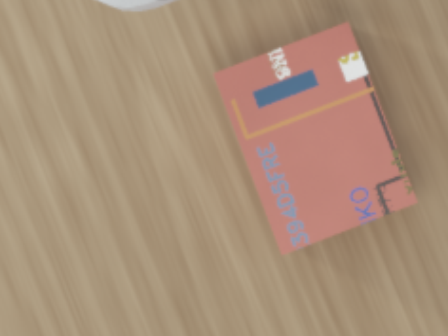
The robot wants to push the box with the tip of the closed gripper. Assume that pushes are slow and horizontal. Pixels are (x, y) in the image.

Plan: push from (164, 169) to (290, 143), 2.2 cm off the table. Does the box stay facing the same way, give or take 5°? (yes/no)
yes
